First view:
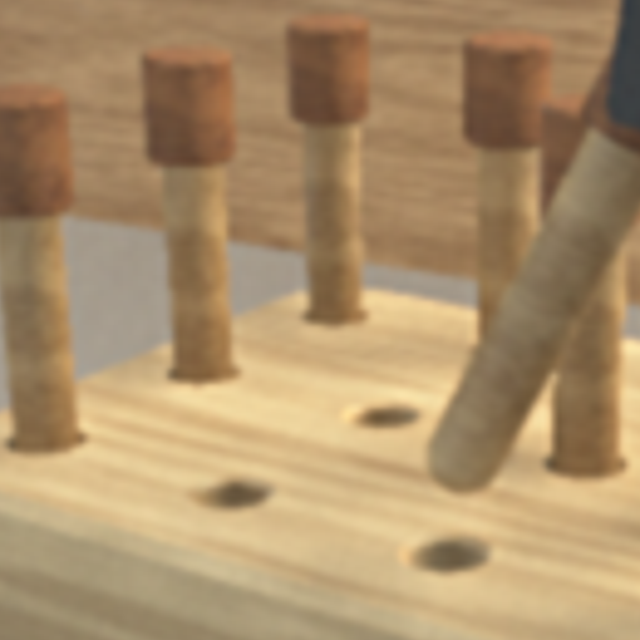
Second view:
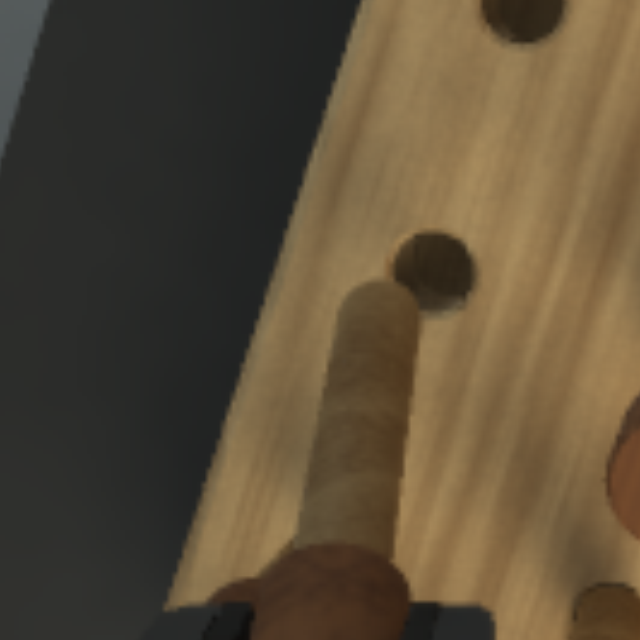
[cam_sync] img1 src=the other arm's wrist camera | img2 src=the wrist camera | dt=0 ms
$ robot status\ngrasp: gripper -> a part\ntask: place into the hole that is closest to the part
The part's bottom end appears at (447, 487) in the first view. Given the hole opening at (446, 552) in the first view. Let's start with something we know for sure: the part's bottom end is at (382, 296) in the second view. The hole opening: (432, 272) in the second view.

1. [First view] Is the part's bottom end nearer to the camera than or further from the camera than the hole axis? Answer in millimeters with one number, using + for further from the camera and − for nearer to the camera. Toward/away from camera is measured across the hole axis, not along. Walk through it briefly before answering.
The first view: tip at (447, 487), hole at (446, 552)
The second view: tip at (382, 296), hole at (432, 272)
Let g be the gap along the axis, d the offset away from the first view's camera, and s the offset to the right in the first view
s ≈ 0.1 mm
In the first view it looks 5.7 mm out along the axis: 0.91 g + 0.42 d = 5.7
In the second view it looks 4.5 mm out along the axis: 0.25 g - 0.89 d + 0.38 s = 4.5
Solving: g = 7.6 mm, d = -2.9 mm
Answer: -2.9
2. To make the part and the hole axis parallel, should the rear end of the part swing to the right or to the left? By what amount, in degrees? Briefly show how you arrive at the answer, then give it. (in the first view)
Tip at (447, 487)
30 mm back along its center line: (606, 188)
If it were straight, that would be at (445, 153)
The difference has a component of 161.2 px to the right
At about 12.11 px/mm, that's 161.2 / 12.11 = 13.3 mm
Its rear end leans asin(13.3 / 30) = 26° that way, so its tip points to the left
Answer: 26° left
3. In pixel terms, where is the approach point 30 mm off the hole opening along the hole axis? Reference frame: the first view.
(444, 233)
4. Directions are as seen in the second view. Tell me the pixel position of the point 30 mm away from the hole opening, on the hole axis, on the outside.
(346, 339)
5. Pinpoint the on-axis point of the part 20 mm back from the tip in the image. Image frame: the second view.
(358, 452)
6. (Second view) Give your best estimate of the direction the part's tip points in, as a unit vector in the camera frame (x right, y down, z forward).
[-0.07, -0.50, 0.87]
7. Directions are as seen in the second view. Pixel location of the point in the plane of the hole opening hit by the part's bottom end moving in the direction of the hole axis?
(402, 282)
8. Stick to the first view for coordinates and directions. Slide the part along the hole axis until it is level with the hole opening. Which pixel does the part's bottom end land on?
(447, 565)
